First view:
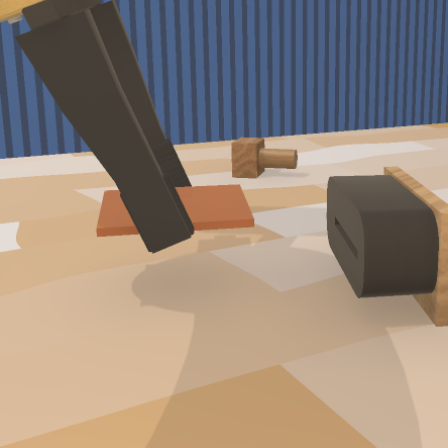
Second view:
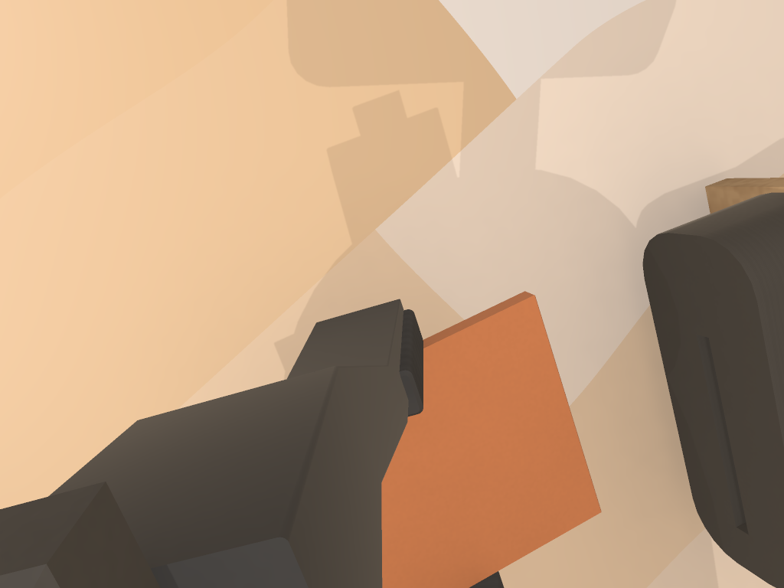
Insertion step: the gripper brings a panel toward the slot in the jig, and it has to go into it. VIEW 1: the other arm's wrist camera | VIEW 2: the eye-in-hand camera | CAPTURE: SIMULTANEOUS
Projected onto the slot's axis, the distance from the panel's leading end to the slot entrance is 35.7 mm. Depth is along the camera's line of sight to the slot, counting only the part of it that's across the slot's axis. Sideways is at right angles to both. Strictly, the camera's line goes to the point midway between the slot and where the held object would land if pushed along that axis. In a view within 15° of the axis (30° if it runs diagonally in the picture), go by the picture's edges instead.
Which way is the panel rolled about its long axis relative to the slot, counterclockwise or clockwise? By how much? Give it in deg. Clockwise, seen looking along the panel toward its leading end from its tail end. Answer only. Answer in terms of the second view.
clockwise, 4 degrees
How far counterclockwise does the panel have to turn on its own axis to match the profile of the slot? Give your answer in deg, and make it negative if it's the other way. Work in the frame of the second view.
4
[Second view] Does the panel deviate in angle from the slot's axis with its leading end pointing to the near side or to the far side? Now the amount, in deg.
near side, 2 degrees
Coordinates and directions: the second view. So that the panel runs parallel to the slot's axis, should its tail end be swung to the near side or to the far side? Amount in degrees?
near side, 2 degrees
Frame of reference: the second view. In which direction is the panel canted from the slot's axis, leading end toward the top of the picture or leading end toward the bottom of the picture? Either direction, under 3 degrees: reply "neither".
up
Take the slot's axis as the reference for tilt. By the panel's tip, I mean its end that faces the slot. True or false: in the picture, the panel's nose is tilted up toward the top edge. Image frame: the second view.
True
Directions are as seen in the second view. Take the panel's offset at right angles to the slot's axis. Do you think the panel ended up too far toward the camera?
Yes
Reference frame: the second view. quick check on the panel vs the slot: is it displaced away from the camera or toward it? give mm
toward the camera, 19.4 mm
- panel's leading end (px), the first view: [246, 204]
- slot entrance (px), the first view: [345, 236]
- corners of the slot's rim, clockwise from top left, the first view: [335, 216], [357, 251], [357, 260], [335, 224]
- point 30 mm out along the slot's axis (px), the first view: [265, 240]
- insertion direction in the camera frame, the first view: [0.98, -0.03, 0.20]
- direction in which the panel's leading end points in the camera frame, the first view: [0.96, -0.05, 0.27]
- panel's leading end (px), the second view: [565, 406]
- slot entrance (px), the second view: [723, 436]
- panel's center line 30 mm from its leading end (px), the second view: [415, 485]
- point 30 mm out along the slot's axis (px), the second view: [599, 495]
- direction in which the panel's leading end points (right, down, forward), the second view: [0.89, -0.41, 0.21]
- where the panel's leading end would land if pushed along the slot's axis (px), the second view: [729, 334]
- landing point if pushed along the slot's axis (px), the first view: [334, 201]
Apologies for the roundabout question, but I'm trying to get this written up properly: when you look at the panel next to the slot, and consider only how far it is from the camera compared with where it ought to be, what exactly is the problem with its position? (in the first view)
It's too far from the camera
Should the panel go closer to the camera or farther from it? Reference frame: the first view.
Closer
